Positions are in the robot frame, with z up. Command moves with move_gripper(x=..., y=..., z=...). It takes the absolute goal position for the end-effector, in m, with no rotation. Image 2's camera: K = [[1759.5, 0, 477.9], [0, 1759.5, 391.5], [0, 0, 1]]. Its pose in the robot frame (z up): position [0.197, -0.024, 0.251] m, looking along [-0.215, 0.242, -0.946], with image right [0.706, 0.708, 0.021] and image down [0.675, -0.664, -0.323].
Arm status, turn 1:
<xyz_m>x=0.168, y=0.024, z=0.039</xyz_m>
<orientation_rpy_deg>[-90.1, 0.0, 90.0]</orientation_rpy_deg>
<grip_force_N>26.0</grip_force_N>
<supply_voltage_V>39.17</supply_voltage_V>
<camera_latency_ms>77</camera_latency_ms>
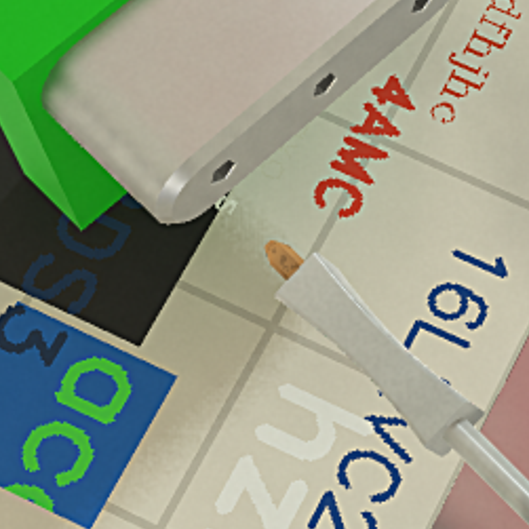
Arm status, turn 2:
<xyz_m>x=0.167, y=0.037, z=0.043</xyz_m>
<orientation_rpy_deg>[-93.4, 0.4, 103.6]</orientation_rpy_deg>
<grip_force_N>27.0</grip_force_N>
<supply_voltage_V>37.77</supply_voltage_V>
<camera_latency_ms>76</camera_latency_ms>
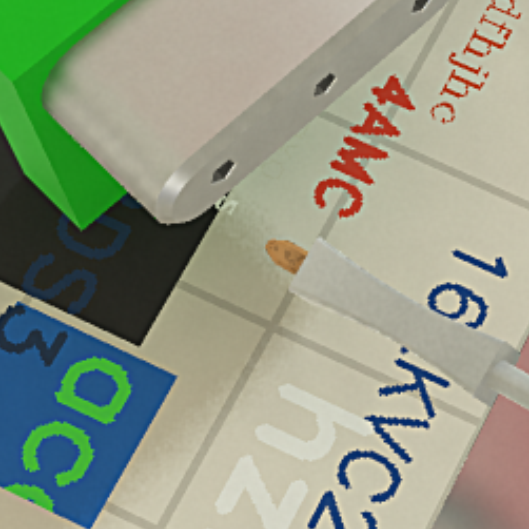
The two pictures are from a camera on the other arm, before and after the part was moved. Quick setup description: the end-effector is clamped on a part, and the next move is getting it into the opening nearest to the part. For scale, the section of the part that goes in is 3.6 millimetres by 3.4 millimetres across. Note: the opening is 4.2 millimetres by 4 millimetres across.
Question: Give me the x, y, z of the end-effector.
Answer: x=0.167, y=0.037, z=0.043

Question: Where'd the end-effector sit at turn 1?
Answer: x=0.168, y=0.024, z=0.039
